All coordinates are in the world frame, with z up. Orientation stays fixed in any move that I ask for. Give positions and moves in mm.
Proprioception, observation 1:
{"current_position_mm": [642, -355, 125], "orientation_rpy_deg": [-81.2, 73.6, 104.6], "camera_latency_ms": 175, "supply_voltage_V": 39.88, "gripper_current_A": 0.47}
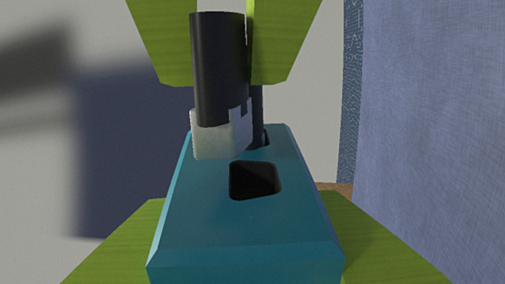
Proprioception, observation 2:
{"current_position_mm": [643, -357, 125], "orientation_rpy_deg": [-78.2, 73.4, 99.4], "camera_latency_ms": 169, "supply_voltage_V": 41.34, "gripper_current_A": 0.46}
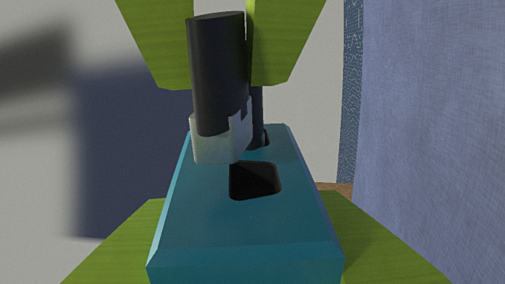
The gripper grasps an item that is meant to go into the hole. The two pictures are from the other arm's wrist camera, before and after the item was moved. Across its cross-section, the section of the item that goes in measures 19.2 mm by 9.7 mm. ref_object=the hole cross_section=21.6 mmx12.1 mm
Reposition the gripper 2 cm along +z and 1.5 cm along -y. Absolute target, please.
[643, -372, 145]

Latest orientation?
[-78.2, 73.4, 99.4]
